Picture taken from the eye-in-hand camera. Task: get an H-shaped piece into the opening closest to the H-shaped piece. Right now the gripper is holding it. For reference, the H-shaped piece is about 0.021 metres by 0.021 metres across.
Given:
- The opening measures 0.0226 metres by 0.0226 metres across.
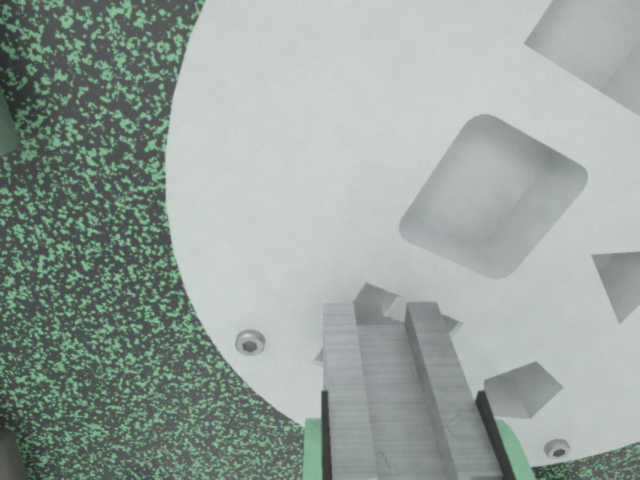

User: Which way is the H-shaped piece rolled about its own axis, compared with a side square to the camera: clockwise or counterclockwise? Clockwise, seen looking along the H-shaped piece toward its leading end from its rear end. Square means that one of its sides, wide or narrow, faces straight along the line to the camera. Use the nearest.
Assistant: Clockwise

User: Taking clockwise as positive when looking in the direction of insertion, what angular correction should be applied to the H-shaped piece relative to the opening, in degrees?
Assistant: 27°

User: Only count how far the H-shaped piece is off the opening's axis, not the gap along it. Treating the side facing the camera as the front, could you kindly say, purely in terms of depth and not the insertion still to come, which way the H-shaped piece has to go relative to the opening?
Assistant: Toward the back

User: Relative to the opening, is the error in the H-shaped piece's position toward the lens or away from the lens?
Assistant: Toward the lens

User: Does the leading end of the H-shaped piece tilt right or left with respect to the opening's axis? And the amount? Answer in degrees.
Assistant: 1 deg right

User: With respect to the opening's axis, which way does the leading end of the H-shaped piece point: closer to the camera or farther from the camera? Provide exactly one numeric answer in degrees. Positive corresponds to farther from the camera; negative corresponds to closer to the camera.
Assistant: -1

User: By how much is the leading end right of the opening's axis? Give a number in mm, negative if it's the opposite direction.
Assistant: -2.0
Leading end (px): (376, 344)
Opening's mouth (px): (386, 343)
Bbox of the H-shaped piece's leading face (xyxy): [322, 301, 435, 382]
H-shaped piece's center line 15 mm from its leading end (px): (388, 408)
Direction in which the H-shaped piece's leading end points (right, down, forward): [-0.02, -0.52, 0.86]
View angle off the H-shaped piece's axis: 45 deg
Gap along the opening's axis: 6.0 mm
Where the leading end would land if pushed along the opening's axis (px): (372, 323)
